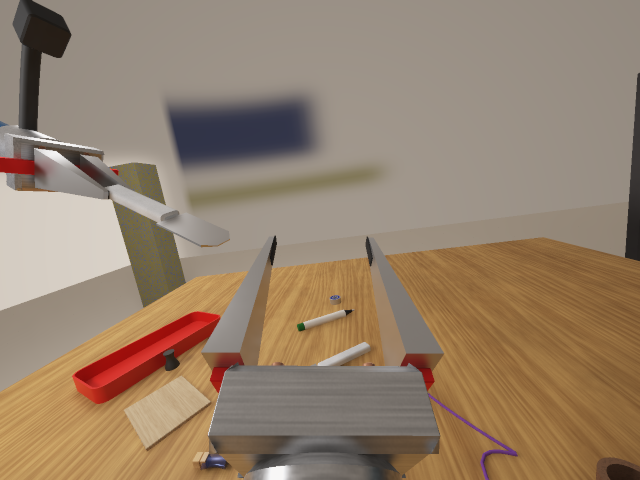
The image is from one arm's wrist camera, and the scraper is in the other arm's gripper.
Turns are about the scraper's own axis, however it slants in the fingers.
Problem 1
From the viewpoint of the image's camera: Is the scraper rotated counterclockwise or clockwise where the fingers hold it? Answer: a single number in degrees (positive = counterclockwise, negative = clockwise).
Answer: +18
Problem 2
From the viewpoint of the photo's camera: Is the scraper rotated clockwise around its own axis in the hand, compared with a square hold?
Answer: No
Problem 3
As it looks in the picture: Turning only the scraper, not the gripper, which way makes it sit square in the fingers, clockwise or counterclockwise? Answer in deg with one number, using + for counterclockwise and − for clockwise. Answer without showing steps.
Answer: -18
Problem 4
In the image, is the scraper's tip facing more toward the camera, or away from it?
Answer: Toward
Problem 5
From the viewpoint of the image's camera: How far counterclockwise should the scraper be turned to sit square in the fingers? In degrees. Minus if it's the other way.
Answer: -18
